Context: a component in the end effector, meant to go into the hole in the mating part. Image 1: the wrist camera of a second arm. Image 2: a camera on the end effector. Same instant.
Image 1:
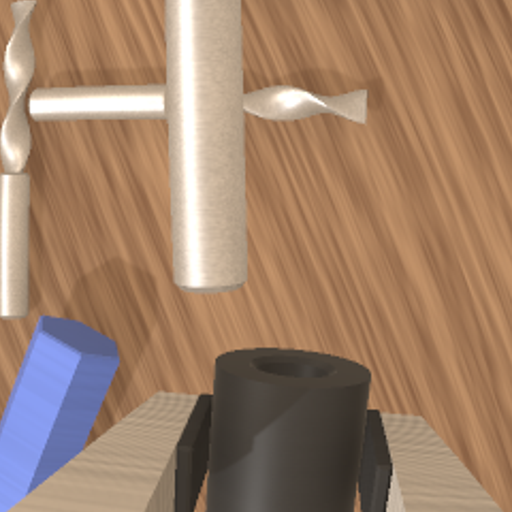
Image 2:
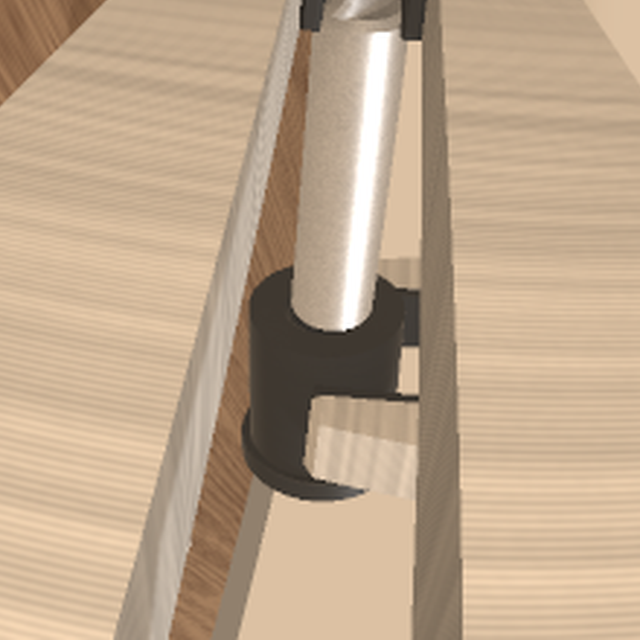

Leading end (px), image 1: (211, 287)
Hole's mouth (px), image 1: (293, 366)
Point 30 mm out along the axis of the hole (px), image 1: (310, 176)
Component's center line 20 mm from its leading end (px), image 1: (207, 158)
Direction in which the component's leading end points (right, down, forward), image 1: [0.02, 0.97, 0.25]
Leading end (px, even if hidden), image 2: (331, 307)
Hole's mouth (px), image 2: (326, 306)
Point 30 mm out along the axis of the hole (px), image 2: (332, 152)
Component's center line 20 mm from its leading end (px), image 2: (342, 205)
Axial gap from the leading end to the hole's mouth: 12 mm
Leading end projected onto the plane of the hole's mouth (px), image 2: (328, 363)
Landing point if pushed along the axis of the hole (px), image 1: (206, 359)

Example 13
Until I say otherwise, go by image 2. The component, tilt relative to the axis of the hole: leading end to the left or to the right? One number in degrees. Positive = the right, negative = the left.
-3

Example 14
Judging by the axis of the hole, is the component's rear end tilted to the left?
No

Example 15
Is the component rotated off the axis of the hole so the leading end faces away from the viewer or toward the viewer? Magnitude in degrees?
Away, 6°

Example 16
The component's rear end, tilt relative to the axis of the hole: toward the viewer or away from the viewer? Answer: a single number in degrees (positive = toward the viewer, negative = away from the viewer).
+6

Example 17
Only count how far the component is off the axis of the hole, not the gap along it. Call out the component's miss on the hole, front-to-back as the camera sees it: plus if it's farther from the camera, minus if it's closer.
-14 mm

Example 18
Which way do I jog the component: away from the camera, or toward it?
away
